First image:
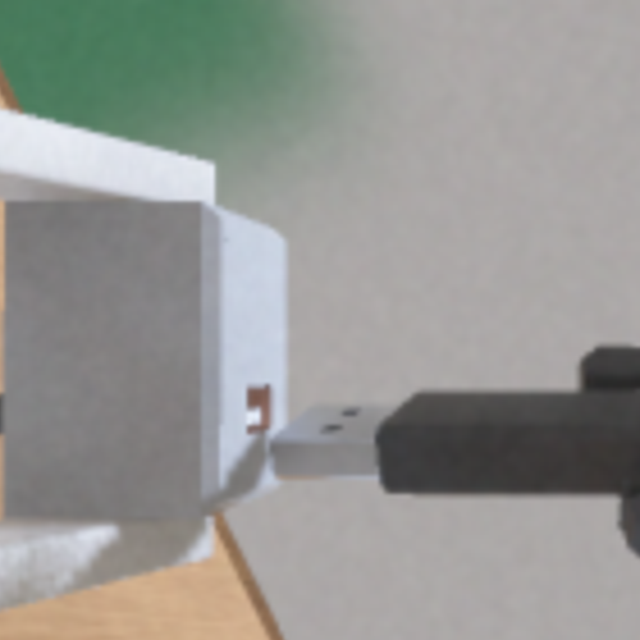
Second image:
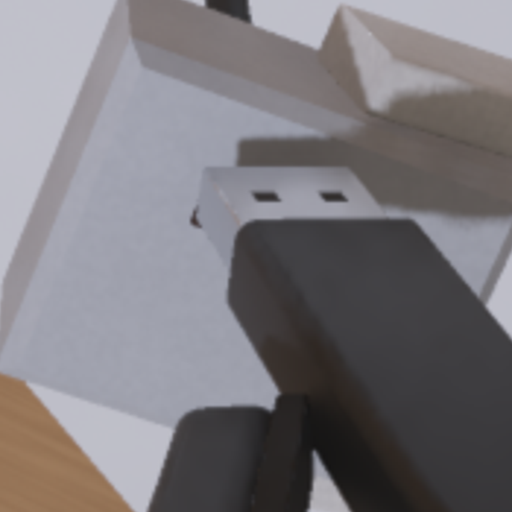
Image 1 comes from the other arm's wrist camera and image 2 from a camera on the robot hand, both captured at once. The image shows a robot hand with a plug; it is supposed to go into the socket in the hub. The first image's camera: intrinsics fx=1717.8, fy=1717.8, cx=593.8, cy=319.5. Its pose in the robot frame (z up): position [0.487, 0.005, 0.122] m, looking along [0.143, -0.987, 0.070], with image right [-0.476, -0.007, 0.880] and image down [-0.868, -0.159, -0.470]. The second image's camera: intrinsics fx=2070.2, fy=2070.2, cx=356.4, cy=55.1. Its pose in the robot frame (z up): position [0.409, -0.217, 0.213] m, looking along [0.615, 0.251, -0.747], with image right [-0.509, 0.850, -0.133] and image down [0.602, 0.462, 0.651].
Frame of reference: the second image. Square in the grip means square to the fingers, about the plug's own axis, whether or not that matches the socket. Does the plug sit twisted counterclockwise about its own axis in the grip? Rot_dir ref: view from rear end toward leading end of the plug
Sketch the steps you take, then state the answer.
Across its leading end, its midline runs from (198, 192) to (345, 191)
Square in the fingers, that would run from (198, 209) to (345, 174)
So it's rolled about 14° clockwise
Final answer: No
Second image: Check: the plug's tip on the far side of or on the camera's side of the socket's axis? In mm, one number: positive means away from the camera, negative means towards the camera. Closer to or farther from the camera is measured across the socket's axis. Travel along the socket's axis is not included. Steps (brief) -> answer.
The second image: leading end at (272, 191), socket at (272, 222)
The first image: leading end at (293, 440), socket at (259, 408)
Let g be the gap along the axis, d the offset away from the second image's camera, and s the offset to the right in the second image
s ≈ 0.6 mm
In the second image it looks -2.3 mm out along the axis: 0.37 g + 0.93 d = -2.3
In the first image it looks 3.6 mm out along the axis: 0.98 g - 0.12 d - 0.16 s = 3.6
Solving: g = 3.3 mm, d = -3.8 mm
Final answer: -3.8
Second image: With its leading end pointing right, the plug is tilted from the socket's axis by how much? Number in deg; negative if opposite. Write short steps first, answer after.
Leading end at (272, 191)
30 mm back along its center line: (410, 387)
If it were straight, that would be at (314, 355)
The difference has a component of 86.8 px right
At about 15.59 px/mm, that's 86.8 / 15.59 = 5.6 mm
Its rear end leans asin(5.6 / 30) = 11° that way, so its leading end points left
Final answer: -11
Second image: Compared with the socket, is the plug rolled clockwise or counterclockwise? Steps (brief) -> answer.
Across its leading end, its midline runs from (198, 192) to (345, 191)
Matched to the socket, that would run from (203, 173) to (339, 209)
So it's rolled about 16° counterclockwise
Final answer: Counterclockwise
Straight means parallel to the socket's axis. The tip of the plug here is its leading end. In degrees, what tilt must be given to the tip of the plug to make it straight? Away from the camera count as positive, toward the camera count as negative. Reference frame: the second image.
+8°
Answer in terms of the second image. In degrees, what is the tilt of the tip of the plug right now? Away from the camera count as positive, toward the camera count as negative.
-8°
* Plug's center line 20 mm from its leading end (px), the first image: (472, 441)
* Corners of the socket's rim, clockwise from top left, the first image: (247, 386), (271, 384), (270, 429), (247, 434)
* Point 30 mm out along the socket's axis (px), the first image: (544, 409)
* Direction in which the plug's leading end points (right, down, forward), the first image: [-0.97, 0.01, 0.24]
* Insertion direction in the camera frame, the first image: [-1.00, 0.00, 0.01]
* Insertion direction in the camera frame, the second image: [-0.13, -0.28, 0.95]
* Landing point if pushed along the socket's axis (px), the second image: (269, 177)
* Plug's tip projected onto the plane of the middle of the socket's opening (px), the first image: (262, 440)
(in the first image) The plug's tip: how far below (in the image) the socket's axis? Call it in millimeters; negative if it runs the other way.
3.4
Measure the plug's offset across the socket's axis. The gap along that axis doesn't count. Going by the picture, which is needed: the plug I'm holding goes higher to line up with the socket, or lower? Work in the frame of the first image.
higher
